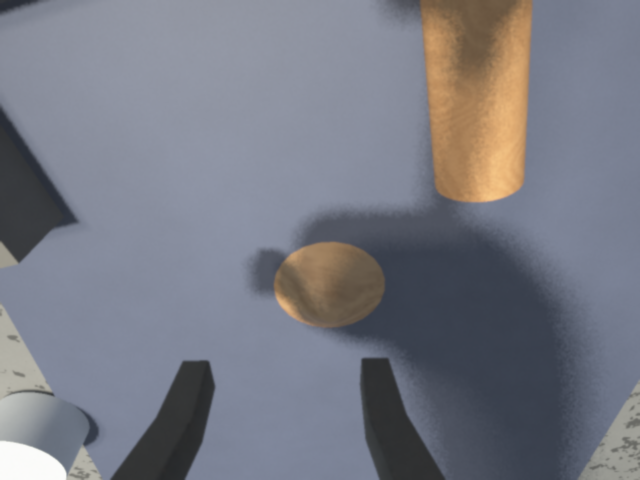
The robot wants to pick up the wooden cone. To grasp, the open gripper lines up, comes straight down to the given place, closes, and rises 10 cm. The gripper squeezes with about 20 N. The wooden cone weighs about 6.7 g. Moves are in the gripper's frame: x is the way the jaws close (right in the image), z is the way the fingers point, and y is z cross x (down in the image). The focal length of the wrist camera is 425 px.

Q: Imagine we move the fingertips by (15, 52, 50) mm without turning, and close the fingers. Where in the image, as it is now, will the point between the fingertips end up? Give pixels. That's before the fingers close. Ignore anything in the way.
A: (334, 358)

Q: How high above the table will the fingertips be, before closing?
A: 11 mm

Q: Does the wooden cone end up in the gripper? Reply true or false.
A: false
